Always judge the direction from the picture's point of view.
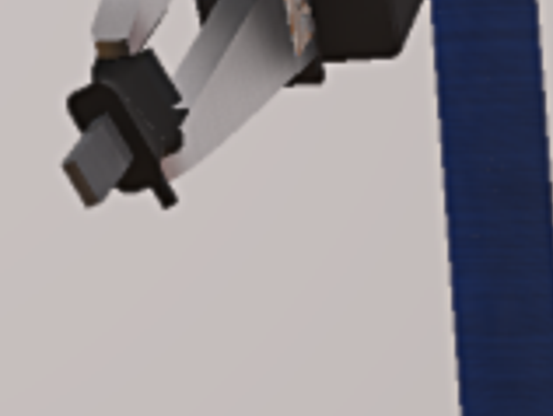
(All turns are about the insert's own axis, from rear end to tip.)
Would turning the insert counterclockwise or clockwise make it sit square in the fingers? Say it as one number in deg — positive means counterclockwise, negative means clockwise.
-19
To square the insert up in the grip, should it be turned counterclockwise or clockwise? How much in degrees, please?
Clockwise, 19°
